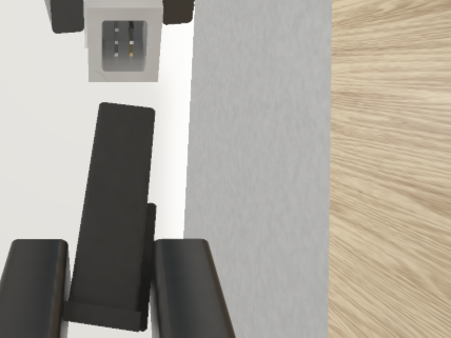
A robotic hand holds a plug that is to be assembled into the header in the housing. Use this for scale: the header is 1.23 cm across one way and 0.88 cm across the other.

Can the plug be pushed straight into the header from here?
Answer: No. Tilt the plug's tail end 9 degrees right and 25 degrees to the near side, pivoting on its tip. Then guide it straight in.
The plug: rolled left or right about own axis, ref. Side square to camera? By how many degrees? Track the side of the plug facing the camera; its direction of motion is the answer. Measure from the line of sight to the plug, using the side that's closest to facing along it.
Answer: 1 degree left
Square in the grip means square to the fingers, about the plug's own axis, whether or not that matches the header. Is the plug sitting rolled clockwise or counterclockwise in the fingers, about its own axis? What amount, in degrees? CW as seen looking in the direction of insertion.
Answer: 1 degree counterclockwise
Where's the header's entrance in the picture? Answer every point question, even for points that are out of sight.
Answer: (124, 46)
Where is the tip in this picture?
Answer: (126, 118)
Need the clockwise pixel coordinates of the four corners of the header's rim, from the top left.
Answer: (101, 20), (148, 20), (145, 71), (101, 71)
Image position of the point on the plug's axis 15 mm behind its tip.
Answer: (114, 218)
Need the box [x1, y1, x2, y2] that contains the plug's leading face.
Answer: [99, 100, 156, 133]
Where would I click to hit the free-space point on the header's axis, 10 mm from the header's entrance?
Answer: (125, 79)
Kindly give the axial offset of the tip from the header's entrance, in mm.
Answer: 19.7
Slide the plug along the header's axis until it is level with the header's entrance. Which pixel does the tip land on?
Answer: (124, 46)
